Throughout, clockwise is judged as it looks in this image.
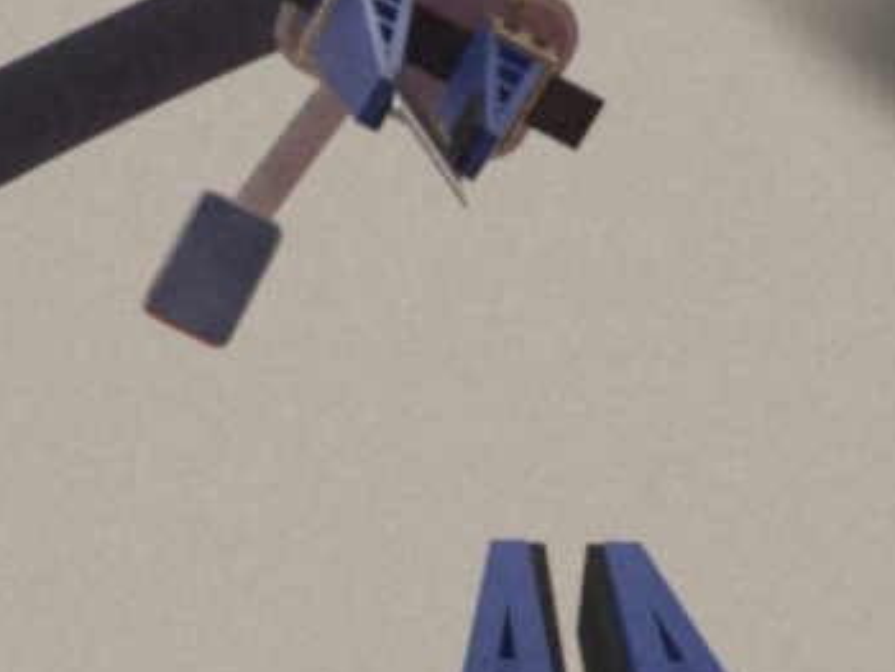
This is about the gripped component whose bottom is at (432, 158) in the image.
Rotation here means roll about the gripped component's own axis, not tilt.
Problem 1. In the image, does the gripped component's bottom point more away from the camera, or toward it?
toward
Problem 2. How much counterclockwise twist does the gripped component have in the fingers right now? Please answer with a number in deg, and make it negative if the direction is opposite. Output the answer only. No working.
-29
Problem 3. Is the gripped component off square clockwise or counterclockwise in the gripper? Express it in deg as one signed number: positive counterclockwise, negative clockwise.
-29
